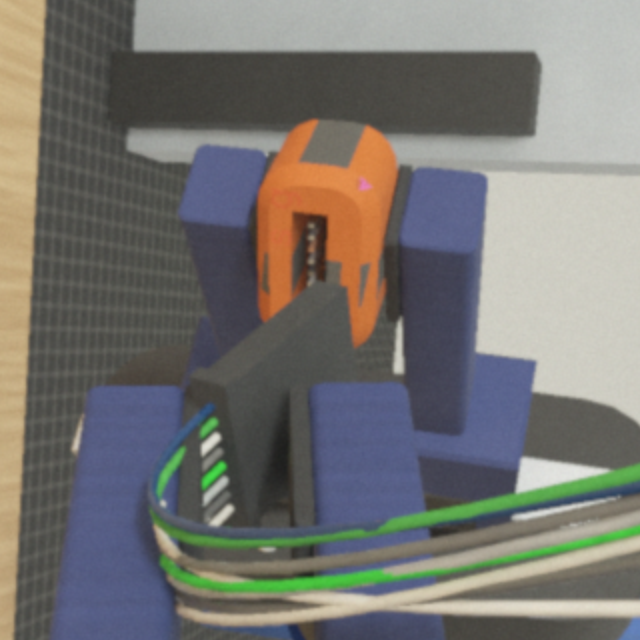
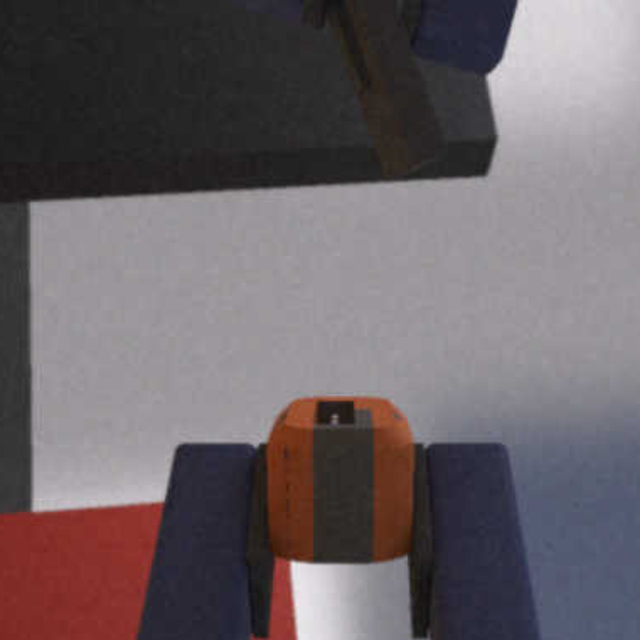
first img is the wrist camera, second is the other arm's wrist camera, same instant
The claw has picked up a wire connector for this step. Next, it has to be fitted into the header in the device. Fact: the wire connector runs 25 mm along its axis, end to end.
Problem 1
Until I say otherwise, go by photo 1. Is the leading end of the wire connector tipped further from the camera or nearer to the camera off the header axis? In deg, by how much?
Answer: nearer, 6°
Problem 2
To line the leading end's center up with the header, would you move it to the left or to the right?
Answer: left
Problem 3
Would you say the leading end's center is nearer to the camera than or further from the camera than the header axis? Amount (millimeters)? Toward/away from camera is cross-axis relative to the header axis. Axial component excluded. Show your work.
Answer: Photo 1: leading end at (340, 350), header at (308, 273)
Photo 2: leading end at (415, 168), header at (334, 411)
Let g be the gap along the axis, d the offset away from photo 1's camera, and s the offset to the right in photo 1
s ≈ 7.7 mm
In photo 1 it looks 7.2 mm out along the axis: 0.56 g + 0.83 d - 0.03 s = 7.2
In photo 2 it looks 31.7 mm out along the axis: 0.99 g - 0.15 d - 0.05 s = 31.7
Solving: g = 30.6 mm, d = -11.7 mm
Answer: nearer, 11.7 mm
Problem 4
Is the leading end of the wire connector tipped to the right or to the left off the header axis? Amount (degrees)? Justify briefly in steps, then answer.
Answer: Leading end at (340, 350)
20 mm back along its center line: (246, 435)
If it were straight, that would be at (304, 452)
The difference has a component of 60.2 px to the left
At about 8.86 px/mm, that's 60.2 / 8.86 = 6.8 mm
Its rear end leans asin(6.8 / 20) = 20° that way, so its leading end points to the right
Answer: right, 20°
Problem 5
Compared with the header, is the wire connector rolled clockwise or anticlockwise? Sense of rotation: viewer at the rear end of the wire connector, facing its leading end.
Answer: anticlockwise
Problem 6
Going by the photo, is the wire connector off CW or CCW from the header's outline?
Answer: It's off 9° CCW.
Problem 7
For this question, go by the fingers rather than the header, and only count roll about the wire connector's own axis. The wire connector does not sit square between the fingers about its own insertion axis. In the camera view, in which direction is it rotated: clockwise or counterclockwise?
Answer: Counterclockwise
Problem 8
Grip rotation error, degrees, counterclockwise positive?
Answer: +9°
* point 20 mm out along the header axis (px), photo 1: (276, 350)
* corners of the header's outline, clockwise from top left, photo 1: (291, 211), (328, 215), (324, 331), (290, 327)
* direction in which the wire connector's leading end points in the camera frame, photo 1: [0.59, -0.54, 0.60]
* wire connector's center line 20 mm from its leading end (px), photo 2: (361, 14)
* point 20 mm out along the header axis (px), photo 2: (333, 253)
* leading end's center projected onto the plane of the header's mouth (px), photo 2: (413, 401)
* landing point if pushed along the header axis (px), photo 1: (384, 226)
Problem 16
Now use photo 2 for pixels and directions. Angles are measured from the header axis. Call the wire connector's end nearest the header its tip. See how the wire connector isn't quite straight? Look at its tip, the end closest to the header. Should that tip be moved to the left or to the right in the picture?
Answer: Left
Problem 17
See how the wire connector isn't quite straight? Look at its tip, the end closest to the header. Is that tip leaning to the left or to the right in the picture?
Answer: Right
